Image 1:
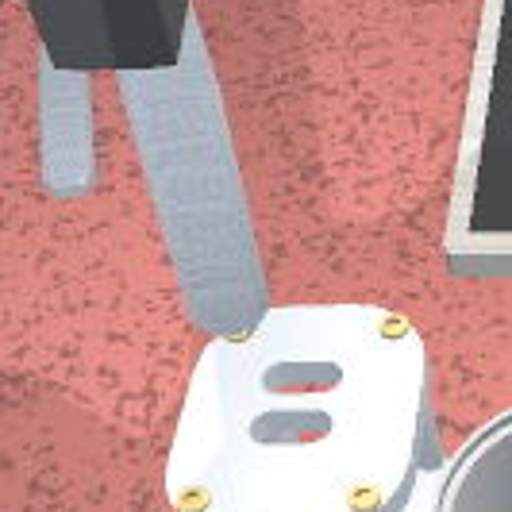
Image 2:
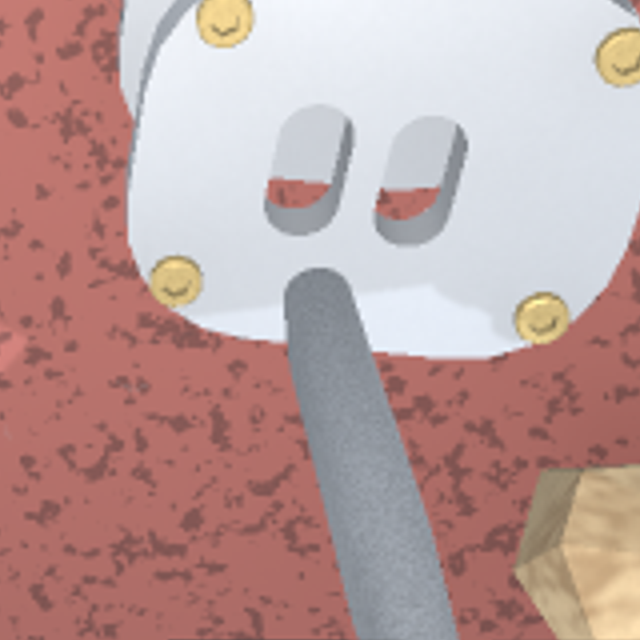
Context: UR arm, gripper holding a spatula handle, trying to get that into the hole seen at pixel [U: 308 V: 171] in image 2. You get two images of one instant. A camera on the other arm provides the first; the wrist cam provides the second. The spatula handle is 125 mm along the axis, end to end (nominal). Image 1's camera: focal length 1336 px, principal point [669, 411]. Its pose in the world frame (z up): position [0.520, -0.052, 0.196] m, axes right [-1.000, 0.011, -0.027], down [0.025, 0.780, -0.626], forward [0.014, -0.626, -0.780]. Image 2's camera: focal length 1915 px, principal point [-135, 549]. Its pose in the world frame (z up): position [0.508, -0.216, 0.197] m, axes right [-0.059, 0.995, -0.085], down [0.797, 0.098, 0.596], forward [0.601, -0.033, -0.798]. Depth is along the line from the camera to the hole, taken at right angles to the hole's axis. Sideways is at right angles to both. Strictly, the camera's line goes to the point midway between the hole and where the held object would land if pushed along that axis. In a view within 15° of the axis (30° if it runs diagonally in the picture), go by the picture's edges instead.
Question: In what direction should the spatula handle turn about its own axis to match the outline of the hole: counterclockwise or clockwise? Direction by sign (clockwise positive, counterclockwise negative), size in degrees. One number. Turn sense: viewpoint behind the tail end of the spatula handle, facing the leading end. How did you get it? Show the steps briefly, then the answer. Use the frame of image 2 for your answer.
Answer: Across its leading end, its midline runs from [294, 314] to [333, 308]
Matched to the hole, that would run from [294, 309] to [333, 313]
So it's rolled about 16° counterclockwise
=> +16
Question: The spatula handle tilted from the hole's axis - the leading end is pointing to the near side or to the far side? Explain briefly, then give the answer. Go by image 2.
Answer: If it were straight, the spatula handle would be seen about 30° from end-on
It's seen about 25° from end-on
Its tail end leans 30 - 25 = 5° to the near side, so its leading end points to the far side
=> far side
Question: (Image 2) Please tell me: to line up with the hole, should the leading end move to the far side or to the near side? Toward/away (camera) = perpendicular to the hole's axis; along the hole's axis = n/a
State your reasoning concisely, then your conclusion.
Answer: Image 2: leading end at [314, 311], hole at [308, 171]
Image 1: leading end at [234, 326], hole at [301, 377]
Let g be the gap along the axis, d the offset away from image 2's camera, and s the offset to the right in image 2
s ≈ -2.0 mm
In image 2 it looks 11.4 mm out along the axis: 0.45 g + 0.89 d + 0.01 s = 11.4
In image 1 it looks 10.2 mm out along the axis: 0.68 g + 0.03 d - 0.73 s = 10.2
Solving: g = 12.6 mm, d = 6.5 mm
=> near side
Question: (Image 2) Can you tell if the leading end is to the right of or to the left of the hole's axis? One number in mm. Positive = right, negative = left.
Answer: -2.0
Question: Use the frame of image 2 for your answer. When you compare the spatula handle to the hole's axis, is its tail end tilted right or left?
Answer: right
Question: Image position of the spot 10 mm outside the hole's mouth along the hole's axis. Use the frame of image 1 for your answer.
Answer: [285, 334]
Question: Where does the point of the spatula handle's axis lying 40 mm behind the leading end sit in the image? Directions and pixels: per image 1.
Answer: [175, 108]
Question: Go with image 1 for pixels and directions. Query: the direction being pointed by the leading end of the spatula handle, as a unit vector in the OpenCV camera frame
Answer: [-0.07, 0.63, 0.78]
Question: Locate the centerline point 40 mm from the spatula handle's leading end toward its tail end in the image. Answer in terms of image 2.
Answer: [386, 558]
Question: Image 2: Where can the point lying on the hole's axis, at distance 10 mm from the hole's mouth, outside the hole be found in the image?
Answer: [320, 224]
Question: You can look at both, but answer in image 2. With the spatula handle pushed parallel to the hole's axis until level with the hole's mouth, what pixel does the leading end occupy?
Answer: [299, 242]
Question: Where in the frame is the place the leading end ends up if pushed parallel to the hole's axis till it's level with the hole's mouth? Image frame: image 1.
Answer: [257, 381]
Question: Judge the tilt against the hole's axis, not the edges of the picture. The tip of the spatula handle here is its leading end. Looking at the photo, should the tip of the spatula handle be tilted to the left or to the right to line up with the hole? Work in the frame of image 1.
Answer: To the right.
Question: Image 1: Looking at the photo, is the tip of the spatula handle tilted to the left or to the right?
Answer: To the left.
